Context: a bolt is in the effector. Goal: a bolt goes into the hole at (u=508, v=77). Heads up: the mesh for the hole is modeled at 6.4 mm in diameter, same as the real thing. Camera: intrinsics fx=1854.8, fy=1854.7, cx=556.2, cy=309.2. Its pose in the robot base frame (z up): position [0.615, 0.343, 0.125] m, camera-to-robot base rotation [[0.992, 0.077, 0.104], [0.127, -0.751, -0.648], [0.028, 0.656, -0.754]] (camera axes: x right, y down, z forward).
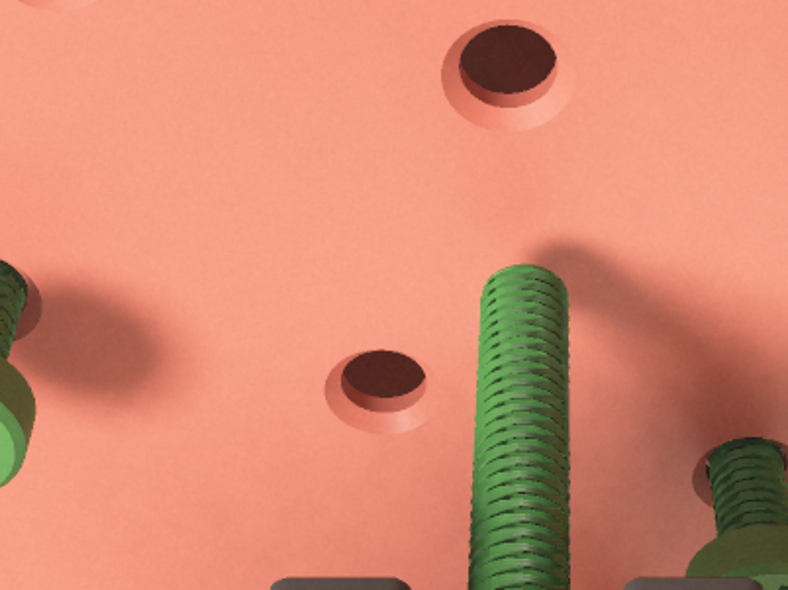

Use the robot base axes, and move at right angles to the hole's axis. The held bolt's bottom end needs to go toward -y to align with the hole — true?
No
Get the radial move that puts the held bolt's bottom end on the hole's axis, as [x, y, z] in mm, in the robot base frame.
[-2.6, 14.2, 0.0]
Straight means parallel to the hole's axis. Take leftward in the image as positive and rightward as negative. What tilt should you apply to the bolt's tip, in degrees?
2°
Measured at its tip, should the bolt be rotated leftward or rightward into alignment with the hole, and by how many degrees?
Leftward, 2°
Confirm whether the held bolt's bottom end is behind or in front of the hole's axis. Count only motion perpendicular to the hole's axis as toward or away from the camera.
Behind
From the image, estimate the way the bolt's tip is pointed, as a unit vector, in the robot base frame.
[0.03, 0.02, -1.00]
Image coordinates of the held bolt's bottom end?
x=524, y=294
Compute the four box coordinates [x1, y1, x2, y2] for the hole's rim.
[459, 34, 558, 117]
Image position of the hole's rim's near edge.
x=507, y=34
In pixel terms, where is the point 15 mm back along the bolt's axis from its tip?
x=521, y=457
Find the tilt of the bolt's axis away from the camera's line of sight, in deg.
41
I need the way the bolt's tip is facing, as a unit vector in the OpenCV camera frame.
[0.00, -0.67, 0.75]
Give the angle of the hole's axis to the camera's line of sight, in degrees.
34
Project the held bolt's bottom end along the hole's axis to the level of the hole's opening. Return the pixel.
x=523, y=252
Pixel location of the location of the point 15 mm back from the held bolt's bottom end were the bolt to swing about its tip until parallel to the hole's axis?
x=528, y=454
